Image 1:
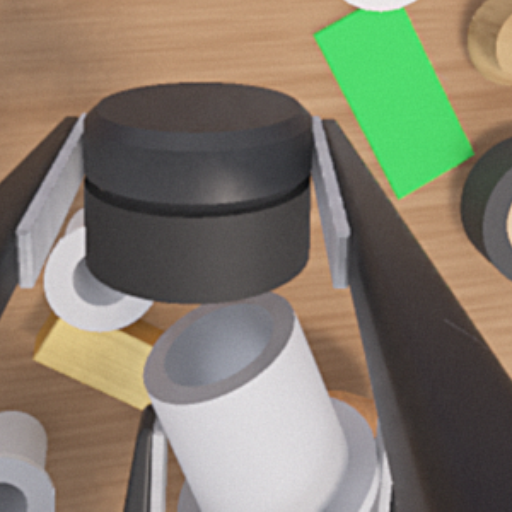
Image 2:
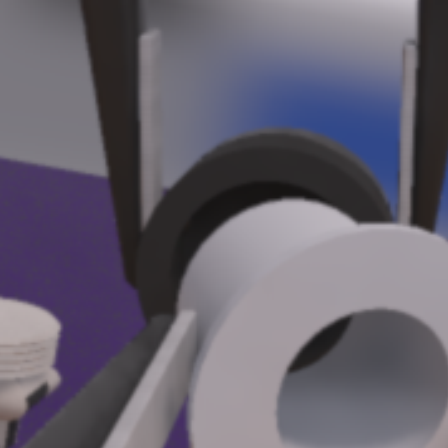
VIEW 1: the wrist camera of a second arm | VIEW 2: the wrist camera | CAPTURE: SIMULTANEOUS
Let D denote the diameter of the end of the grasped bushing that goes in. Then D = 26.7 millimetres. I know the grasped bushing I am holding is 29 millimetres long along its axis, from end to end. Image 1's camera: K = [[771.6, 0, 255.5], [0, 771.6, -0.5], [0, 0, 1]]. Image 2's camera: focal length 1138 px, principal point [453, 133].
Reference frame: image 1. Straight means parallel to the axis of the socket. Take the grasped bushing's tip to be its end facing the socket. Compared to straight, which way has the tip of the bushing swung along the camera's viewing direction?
Toward the camera
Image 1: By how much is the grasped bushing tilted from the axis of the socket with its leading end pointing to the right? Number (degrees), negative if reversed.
-22
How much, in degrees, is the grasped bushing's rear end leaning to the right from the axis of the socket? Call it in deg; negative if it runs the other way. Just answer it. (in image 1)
+22
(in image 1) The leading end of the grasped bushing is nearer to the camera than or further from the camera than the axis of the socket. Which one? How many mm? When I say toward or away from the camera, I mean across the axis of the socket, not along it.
Nearer, 1 mm
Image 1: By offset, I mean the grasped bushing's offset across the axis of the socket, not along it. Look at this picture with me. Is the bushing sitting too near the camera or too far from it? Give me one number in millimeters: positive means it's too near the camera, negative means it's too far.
+1 mm
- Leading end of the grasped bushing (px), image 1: [218, 342]
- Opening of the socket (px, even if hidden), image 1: [198, 248]
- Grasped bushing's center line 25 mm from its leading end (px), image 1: [271, 465]
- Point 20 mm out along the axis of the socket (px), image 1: [198, 363]
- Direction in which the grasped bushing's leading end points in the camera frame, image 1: [-0.35, -0.92, -0.18]
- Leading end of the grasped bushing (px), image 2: [284, 303]
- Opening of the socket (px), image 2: [268, 275]
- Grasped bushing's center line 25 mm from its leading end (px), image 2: [353, 382]
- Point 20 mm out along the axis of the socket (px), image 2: [253, 317]
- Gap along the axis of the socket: 16 mm
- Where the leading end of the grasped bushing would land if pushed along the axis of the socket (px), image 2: [293, 271]
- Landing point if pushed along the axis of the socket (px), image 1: [219, 250]
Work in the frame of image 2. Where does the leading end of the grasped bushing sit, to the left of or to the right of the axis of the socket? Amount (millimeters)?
Right, 3 mm
